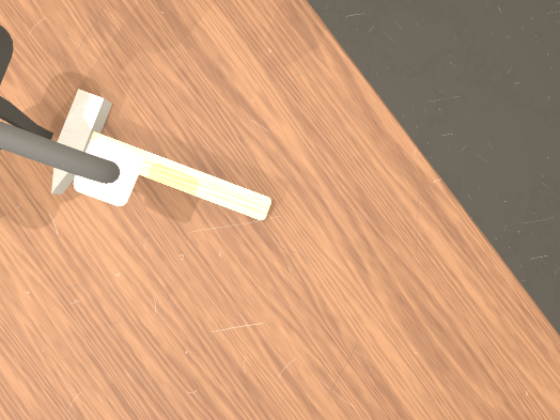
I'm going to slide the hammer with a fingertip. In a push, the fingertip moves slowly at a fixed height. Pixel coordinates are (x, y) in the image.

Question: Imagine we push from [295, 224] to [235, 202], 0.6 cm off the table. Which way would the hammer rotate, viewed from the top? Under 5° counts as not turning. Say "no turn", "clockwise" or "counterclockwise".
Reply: no turn
